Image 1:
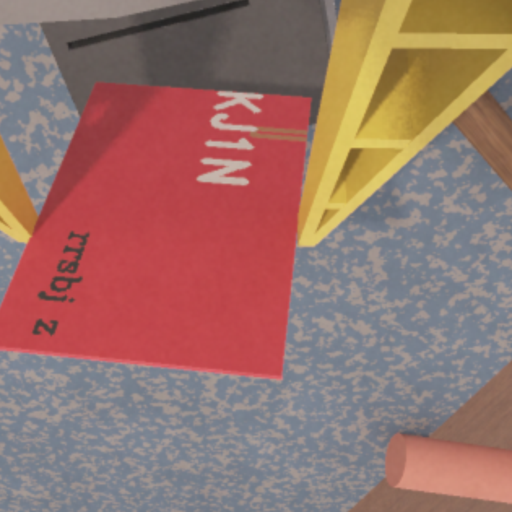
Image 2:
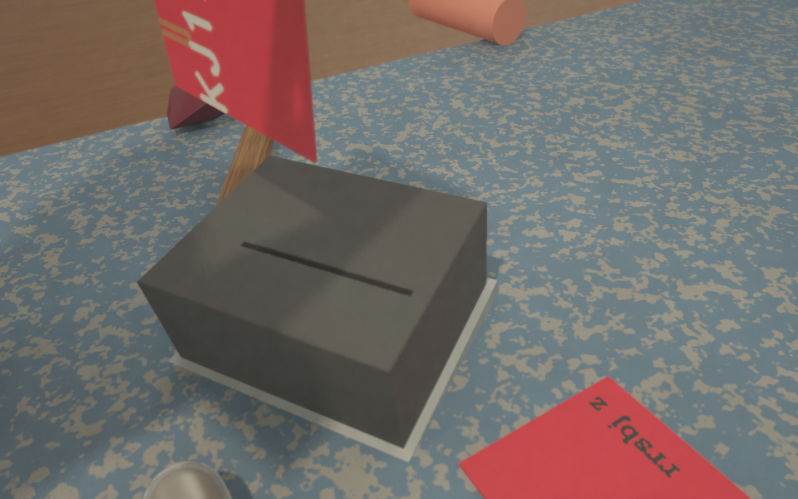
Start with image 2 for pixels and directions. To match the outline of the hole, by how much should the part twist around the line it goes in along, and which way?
Anticlockwise, 15°.
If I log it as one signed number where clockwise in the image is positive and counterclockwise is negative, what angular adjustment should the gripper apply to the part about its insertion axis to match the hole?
-15°
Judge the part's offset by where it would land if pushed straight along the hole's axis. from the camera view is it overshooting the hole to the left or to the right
to the left
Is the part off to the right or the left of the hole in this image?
The left
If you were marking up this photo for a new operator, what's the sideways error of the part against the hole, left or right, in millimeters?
Left, 9.4 mm
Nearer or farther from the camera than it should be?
farther
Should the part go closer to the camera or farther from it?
Closer
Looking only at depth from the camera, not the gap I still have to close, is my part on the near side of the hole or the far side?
It's on the far side.
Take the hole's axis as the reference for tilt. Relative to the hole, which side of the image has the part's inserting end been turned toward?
Left
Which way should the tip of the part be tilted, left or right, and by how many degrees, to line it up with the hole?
Right, 7 degrees
